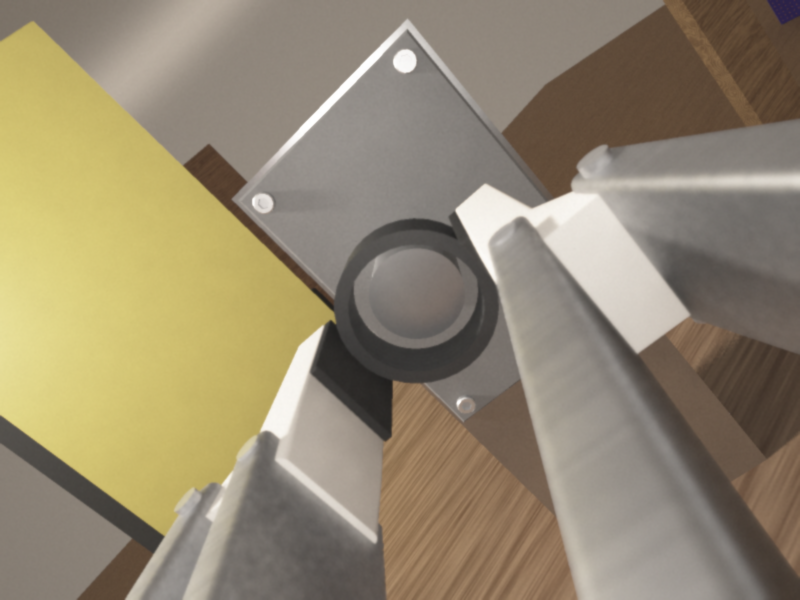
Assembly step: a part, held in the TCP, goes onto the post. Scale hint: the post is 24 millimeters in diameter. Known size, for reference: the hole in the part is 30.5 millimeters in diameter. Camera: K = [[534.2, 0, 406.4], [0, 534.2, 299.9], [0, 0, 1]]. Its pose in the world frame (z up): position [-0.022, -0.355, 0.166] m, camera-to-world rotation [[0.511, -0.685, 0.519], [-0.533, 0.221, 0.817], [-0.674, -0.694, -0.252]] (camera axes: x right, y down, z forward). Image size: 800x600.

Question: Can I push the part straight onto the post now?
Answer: Yes. It's lined up and straight, so slide it straight on.
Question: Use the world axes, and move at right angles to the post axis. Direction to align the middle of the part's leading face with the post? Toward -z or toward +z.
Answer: -z
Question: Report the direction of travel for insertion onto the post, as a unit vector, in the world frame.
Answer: [0.73, 0.68, 0.00]
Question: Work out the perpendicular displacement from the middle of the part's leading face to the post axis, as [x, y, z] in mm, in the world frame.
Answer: [-0.4, 0.5, -1.1]
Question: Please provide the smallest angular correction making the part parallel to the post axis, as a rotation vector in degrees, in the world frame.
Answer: [0, 0, 0]
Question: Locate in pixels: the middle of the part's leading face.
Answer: [415, 292]
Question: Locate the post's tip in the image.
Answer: [416, 295]
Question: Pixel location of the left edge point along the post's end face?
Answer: [368, 296]
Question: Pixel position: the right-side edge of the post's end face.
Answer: [465, 293]
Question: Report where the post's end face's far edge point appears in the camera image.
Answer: [418, 339]
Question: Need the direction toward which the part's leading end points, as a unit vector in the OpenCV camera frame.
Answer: [0.01, -0.35, 0.94]
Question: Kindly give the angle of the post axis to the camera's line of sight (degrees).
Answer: 20 degrees
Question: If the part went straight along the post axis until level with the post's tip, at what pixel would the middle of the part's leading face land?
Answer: [415, 290]
